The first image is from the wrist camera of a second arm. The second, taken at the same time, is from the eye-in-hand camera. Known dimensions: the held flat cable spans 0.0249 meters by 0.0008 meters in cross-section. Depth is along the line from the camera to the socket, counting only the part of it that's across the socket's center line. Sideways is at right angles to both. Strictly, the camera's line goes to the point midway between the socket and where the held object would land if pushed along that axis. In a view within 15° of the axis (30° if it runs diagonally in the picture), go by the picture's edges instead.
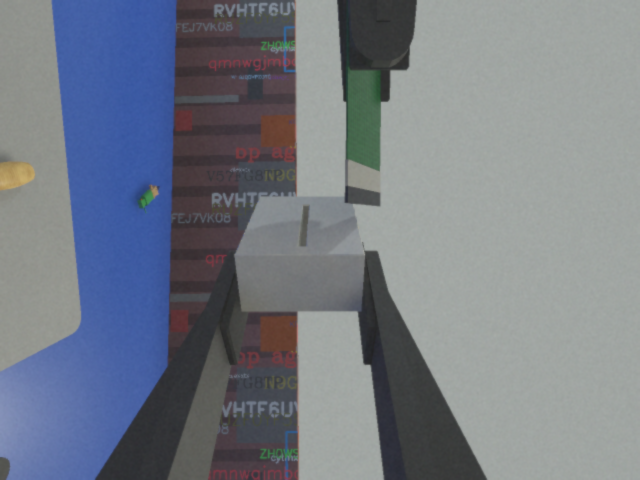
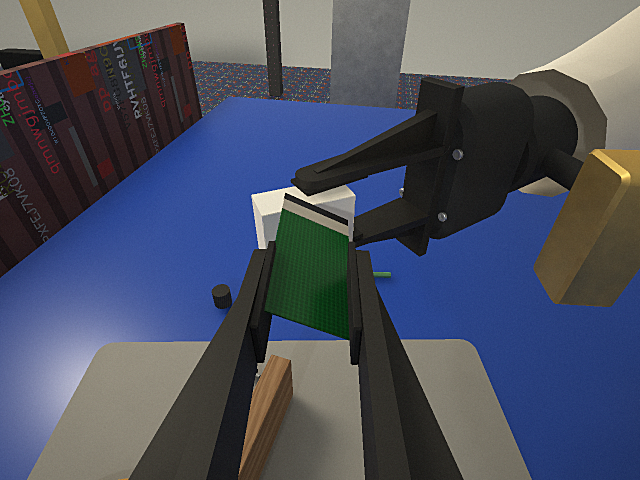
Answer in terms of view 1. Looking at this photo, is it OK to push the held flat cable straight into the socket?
No. Tilt the held flat cable's tail end 24 deg towards the camera, pivoting on its tip. Twist it 27 deg counterclockwise, as seen from its tail end. Shift the held flat cable 15.8 mm left and 1.8 mm towards the camera. Then guide it straight in.

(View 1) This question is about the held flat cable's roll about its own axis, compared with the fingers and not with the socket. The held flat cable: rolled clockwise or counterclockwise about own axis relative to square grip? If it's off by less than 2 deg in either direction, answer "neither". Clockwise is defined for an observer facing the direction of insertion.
Clockwise
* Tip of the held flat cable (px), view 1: (364, 204)
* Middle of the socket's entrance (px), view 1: (304, 222)
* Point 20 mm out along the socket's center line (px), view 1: (302, 147)
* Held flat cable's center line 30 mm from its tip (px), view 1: (365, 88)
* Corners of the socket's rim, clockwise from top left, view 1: (303, 204), (309, 204), (306, 245), (298, 245)
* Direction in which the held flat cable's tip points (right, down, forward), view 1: [0.00, 1.00, 0.06]
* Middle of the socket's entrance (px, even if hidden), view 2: (315, 234)
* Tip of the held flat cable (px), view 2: (316, 207)
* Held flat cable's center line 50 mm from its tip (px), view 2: (310, 315)
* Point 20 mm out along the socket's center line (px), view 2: (336, 266)
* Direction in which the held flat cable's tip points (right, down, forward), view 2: [0.03, -0.61, 0.79]
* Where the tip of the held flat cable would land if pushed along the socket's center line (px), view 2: (312, 201)
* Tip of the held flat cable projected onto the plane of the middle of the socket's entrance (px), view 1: (363, 221)
